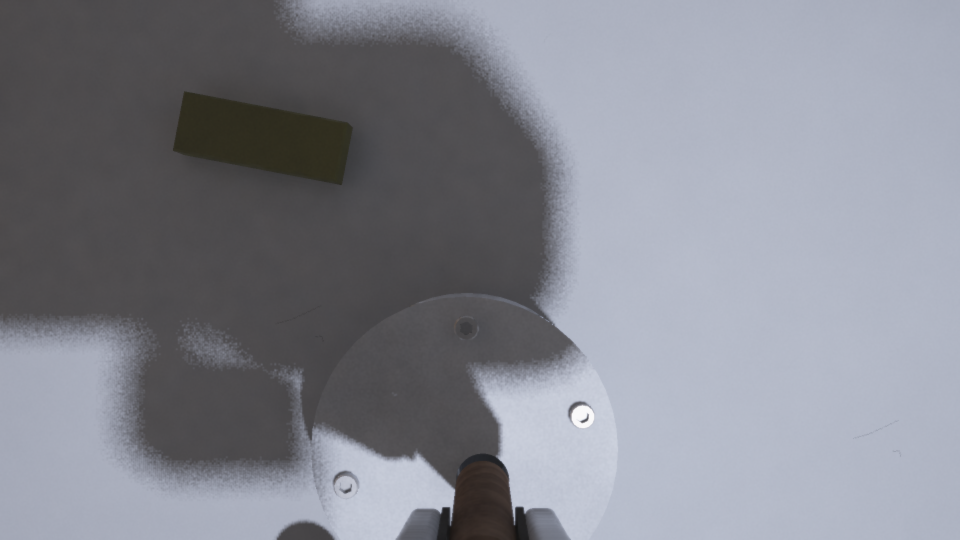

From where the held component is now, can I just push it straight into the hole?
Yes. It's lined up and straight, so guide it straight in.
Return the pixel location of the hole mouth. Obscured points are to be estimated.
(482, 480)
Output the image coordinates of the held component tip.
(482, 486)
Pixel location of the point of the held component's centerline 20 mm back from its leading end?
(482, 516)
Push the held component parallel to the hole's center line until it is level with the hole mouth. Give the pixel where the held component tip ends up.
(482, 480)
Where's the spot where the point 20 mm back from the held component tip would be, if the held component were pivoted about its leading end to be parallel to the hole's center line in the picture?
(482, 516)
